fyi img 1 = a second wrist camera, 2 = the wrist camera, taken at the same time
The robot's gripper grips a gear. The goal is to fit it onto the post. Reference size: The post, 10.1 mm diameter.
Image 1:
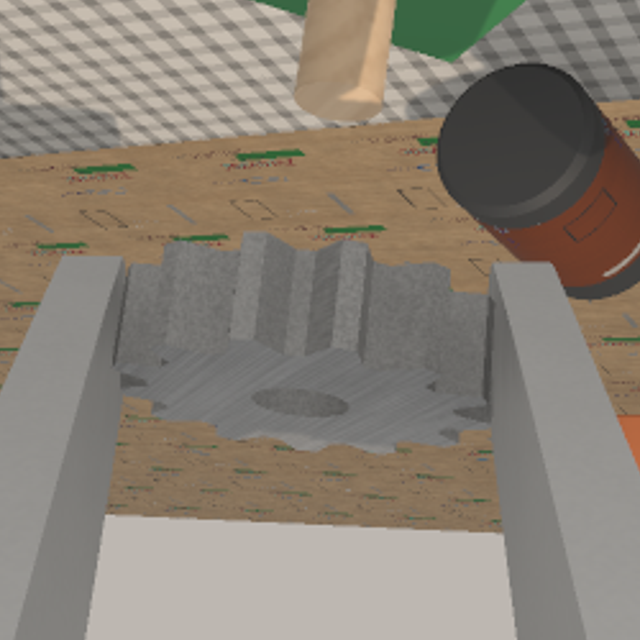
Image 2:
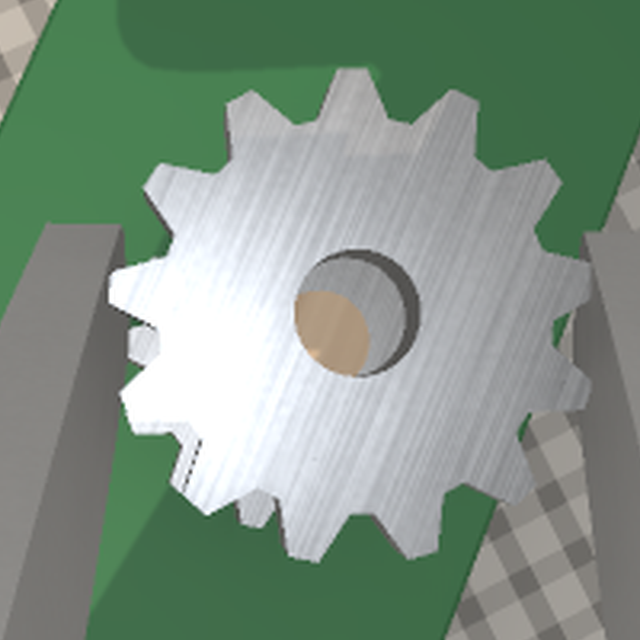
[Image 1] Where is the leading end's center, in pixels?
[311, 305]
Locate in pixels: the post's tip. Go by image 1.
[337, 102]
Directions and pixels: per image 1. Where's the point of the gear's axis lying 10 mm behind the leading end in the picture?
[301, 395]
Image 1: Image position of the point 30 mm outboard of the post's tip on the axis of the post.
[302, 355]
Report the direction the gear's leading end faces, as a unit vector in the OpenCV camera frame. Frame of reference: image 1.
[0.11, -0.91, 0.39]
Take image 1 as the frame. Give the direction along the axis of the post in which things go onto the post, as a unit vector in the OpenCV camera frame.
[0.13, -0.92, 0.36]
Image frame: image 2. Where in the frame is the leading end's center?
[345, 317]
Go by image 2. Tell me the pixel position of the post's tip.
[319, 340]
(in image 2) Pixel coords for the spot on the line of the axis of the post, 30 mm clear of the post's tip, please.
[355, 320]
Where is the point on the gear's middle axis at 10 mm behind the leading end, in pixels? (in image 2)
[356, 313]
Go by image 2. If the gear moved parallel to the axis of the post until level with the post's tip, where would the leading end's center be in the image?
[317, 334]
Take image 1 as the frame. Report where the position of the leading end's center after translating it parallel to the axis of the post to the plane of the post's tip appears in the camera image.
[339, 104]
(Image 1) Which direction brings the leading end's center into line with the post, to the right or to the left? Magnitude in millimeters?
Left, 0.2 mm
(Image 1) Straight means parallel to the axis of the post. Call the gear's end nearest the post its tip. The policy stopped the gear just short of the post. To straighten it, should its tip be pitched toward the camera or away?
Its tip should be pitched toward the camera.
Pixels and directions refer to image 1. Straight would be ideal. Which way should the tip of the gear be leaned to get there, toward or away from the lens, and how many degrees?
Toward the lens, 2°
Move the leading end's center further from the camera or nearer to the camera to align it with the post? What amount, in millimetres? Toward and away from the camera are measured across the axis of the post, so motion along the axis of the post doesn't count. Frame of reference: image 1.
Nearer, 0.7 mm
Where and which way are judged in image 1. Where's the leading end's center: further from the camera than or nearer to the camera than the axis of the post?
Further
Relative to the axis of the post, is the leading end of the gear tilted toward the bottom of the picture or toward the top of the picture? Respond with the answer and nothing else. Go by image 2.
Up
